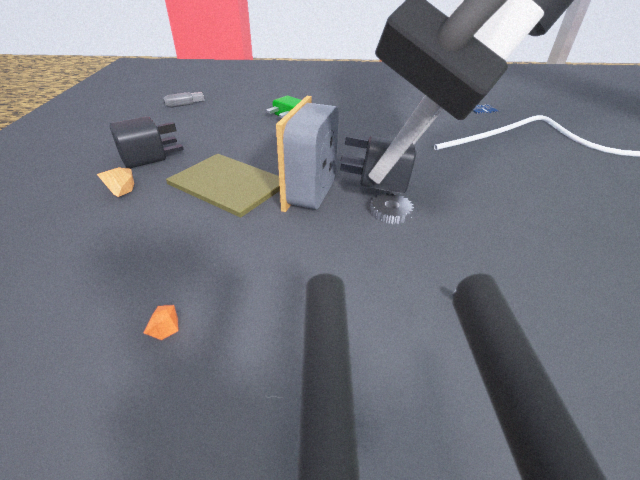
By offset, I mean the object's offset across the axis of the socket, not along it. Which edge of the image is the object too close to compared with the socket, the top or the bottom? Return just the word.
top

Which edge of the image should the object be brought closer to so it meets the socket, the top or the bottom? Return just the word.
bottom

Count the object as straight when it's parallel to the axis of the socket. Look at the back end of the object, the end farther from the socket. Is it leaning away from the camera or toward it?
Away

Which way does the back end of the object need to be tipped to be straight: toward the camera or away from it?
The back end needs to be tipped toward the camera.

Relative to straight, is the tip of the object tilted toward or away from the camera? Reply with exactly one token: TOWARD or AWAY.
TOWARD
